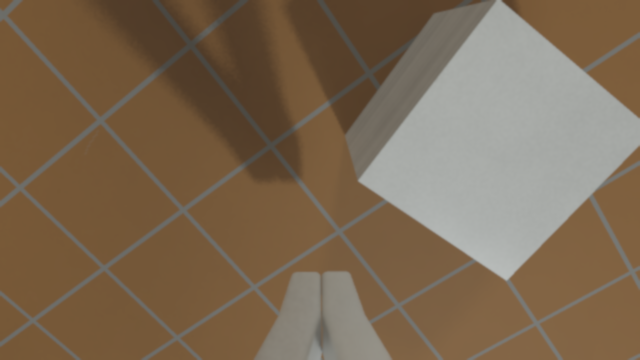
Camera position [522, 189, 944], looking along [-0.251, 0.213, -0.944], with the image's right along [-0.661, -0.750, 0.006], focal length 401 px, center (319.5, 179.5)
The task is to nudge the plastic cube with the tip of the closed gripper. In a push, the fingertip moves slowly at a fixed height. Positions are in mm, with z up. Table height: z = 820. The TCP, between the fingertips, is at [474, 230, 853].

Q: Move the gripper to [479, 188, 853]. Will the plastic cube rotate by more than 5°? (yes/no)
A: no
